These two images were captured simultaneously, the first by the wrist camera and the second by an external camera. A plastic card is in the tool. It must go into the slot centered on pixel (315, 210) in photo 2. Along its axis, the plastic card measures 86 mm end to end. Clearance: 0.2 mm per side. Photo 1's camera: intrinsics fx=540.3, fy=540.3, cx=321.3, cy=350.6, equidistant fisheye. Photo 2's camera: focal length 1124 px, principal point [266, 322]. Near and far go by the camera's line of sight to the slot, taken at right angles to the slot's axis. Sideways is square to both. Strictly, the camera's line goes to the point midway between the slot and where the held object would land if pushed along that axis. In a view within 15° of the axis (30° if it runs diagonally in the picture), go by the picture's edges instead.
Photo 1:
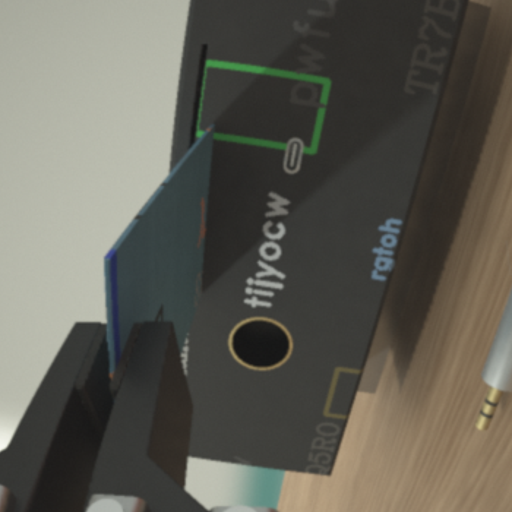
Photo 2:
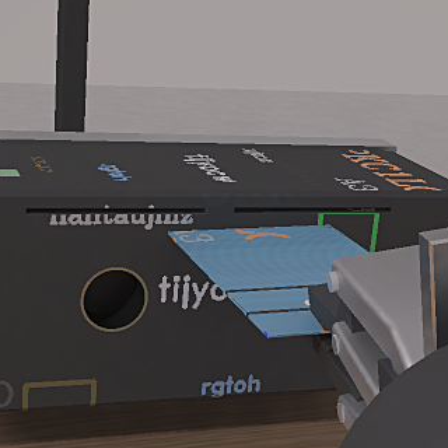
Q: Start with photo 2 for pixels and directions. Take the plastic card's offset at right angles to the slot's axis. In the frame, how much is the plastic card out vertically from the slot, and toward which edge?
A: 4 mm, toward the bottom edge
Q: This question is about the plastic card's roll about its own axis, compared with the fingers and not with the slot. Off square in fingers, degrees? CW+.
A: +10°
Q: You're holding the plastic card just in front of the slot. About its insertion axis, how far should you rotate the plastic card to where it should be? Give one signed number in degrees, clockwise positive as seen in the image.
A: +2°
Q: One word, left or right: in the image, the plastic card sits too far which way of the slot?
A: left
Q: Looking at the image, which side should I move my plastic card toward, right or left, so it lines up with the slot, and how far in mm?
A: Right, 22 mm
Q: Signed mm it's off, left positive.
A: 22 mm
